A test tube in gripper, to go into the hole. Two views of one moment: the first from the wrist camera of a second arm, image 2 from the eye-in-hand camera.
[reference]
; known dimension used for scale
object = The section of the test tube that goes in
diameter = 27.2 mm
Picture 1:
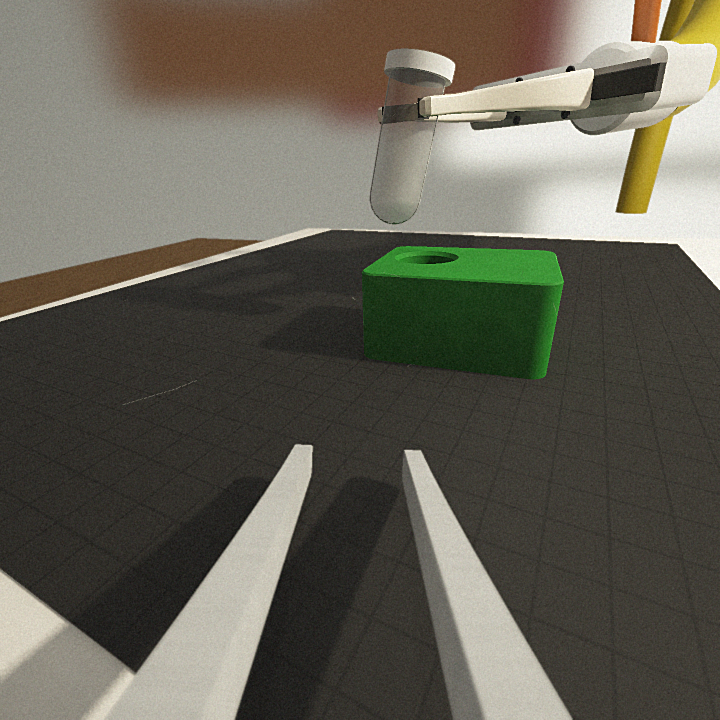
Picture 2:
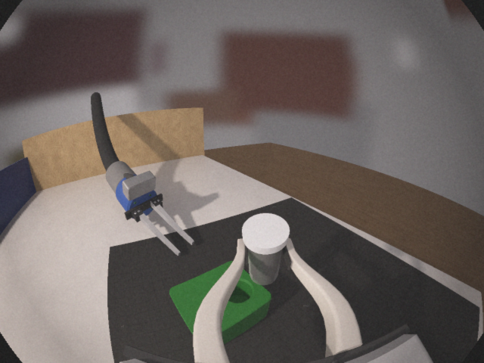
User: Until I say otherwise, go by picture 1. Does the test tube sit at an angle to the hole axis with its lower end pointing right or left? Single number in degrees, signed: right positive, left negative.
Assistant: -11

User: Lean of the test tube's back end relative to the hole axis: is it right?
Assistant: yes

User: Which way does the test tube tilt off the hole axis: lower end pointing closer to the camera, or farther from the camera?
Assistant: closer

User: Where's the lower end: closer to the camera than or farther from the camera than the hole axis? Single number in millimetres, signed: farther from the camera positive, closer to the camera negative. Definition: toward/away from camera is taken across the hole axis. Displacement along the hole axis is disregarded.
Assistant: 16

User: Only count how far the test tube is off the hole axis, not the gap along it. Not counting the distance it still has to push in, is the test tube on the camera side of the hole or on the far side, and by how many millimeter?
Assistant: On the far side, 16 mm.
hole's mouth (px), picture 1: (426, 257)
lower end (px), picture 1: (390, 223)
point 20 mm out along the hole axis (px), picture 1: (428, 216)
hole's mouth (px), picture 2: (238, 290)
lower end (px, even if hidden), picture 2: (263, 277)
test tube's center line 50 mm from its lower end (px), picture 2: (265, 249)
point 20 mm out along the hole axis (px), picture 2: (238, 279)
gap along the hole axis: 15 mm
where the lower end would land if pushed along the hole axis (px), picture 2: (262, 285)
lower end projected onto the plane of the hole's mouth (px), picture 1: (390, 251)
